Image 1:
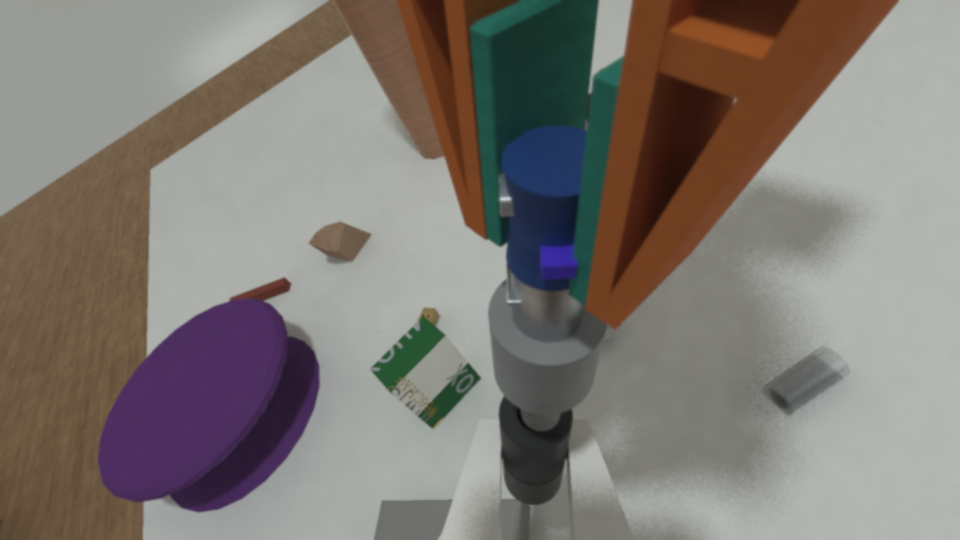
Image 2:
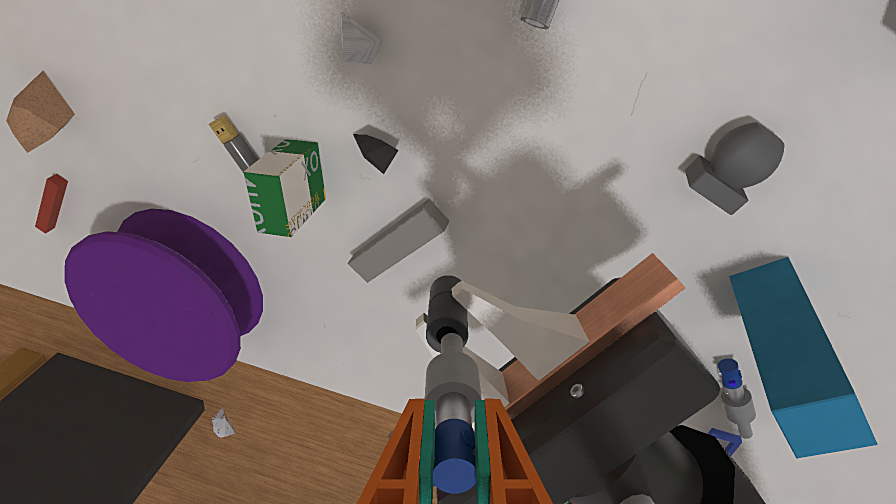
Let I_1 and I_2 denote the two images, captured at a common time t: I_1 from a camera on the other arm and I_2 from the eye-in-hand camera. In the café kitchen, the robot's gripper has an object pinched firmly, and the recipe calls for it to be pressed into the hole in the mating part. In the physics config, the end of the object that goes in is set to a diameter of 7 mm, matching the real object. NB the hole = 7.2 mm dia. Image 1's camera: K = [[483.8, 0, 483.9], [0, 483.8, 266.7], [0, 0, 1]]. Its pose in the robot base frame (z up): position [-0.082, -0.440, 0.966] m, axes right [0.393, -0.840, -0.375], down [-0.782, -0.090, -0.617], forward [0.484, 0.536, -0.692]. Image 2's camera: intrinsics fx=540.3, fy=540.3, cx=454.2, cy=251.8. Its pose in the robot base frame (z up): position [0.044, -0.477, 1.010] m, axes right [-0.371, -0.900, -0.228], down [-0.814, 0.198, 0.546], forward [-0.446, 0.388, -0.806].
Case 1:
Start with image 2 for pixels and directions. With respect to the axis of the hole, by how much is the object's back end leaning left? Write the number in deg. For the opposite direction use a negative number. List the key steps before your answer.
Tip at (451, 342)
50 mm back along its center line: (454, 455)
If it were straight, that would be at (450, 451)
The difference has a component of 3.8 px right
At about 4.3 px/mm, that's 3.8 / 4.3 = 0.9 mm
Its back end leans asin(0.9 / 50) = 1° that way, so its tip points left
=> -1
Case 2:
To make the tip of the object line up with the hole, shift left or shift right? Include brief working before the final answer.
Tip at (451, 342), hole at (447, 336)
Gap along the axis ≈ 3.0 mm
Pushed straight in, it lands at (451, 337)
Its miss has a component of 4.8 px right
Scale that way ≈ 3.09 px/mm
Offset = 4.8 / 3.09 = 1.6 mm
=> Left
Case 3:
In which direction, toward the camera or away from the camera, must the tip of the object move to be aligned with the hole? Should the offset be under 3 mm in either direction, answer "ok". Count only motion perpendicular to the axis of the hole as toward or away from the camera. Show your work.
Image 2: tip at (451, 342), hole at (447, 336)
Image 1: tip at (540, 412), hole at (535, 412)
Let g be the gap along the axis, d the offset away from image 2's camera, and s the offset to the right in image 2
s ≈ 1.6 mm
In image 2 it looks 1.9 mm out along the axis: 0.49 g + 0.87 d - 0.01 s = 1.9
In image 1 it looks 0.0 mm out along the axis: 0.42 g - 0.69 d - 0.59 s = 0.0
Solving: g = 3.0 mm, d = 0.5 mm
=> ok
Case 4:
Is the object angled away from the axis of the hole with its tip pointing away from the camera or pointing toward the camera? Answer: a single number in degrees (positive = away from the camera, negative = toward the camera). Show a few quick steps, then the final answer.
If it were straight, the object would be seen about 30° from end-on
It's seen about 31° from end-on
Its back end leans 31 - 30 = 1° away from the camera, so its tip points toward the camera
=> -1
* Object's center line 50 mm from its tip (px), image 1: (554, 209)
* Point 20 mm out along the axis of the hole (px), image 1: (538, 356)
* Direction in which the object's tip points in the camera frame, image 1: [0.06, 0.64, 0.77]
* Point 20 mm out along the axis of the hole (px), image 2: (446, 370)
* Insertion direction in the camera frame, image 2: [0.00, -0.35, 0.94]
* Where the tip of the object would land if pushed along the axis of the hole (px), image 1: (540, 419)
